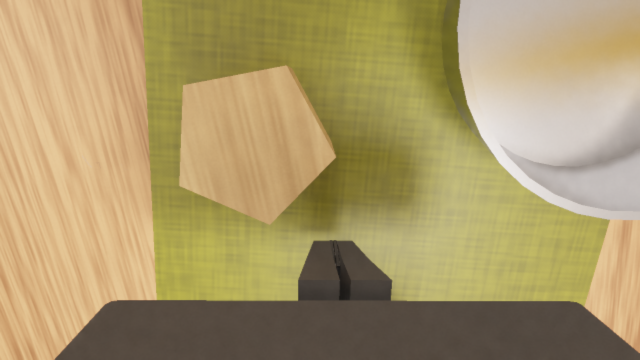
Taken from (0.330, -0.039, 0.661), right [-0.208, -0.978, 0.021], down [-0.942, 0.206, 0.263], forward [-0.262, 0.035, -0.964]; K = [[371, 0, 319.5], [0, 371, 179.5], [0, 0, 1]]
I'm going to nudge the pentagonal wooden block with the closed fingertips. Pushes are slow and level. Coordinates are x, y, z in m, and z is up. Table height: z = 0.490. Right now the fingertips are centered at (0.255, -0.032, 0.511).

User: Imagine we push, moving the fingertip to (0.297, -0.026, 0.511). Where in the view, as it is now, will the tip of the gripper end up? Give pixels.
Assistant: (298, 165)

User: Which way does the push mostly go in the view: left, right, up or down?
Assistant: up

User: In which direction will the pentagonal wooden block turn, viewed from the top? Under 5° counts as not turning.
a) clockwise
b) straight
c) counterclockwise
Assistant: c

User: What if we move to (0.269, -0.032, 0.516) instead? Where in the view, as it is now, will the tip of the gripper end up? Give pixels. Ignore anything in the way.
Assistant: (326, 227)
